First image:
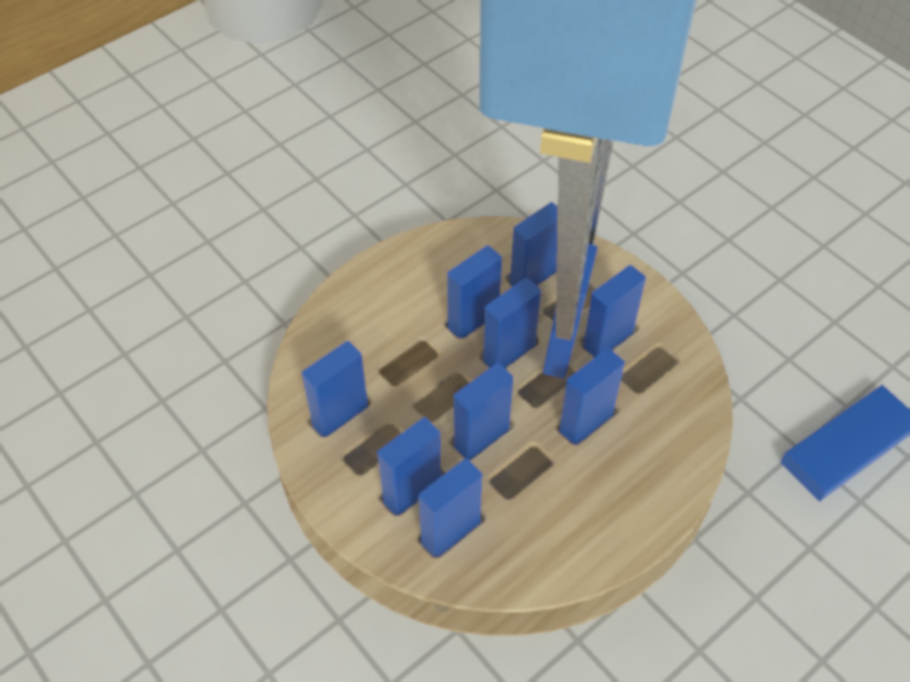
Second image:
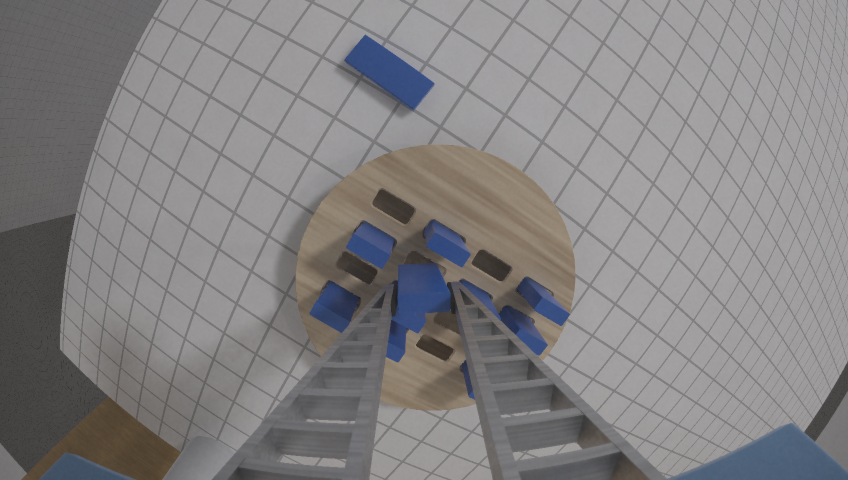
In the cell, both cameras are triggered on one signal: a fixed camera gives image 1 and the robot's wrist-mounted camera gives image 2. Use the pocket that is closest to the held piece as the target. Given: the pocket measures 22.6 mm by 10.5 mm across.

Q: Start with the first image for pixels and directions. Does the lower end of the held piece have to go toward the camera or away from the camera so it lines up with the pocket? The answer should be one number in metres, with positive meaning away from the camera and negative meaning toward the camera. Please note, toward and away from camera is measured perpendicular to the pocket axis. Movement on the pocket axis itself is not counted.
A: -0.003
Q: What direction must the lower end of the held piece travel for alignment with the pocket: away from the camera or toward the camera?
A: toward
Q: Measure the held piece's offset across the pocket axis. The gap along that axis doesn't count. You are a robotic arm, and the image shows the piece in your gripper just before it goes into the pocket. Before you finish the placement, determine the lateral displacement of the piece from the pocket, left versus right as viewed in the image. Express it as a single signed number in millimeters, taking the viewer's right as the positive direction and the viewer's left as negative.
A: +3 mm
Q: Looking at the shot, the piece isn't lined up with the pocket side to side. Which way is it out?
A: Right
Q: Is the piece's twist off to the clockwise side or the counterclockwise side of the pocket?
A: counterclockwise
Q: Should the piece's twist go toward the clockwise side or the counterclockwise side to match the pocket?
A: clockwise
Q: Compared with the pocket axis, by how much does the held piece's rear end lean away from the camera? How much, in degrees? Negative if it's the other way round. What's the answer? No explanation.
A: -3
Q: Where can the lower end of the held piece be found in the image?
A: (559, 352)
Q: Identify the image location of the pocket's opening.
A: (547, 381)
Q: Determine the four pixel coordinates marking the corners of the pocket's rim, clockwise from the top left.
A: (515, 389), (559, 356), (579, 373), (535, 408)
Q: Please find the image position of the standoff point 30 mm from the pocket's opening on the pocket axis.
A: (553, 334)
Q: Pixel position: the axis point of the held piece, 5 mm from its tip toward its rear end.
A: (561, 345)
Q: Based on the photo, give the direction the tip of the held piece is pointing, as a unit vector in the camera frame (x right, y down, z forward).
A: [-0.04, 0.54, 0.84]
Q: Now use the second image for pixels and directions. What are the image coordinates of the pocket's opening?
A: (424, 267)
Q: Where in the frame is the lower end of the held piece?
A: (418, 271)
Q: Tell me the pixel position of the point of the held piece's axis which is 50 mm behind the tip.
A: (424, 301)
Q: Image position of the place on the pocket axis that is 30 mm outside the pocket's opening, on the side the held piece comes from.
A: (426, 285)
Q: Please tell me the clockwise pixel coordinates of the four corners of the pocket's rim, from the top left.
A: (412, 249), (446, 270), (436, 285), (402, 265)
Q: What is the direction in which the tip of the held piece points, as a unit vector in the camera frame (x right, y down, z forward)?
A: [-0.06, -0.15, 0.99]
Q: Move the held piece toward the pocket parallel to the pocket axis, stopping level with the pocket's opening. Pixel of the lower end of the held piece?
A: (417, 263)
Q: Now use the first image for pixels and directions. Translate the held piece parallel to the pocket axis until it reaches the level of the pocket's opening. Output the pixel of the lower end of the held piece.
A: (556, 375)
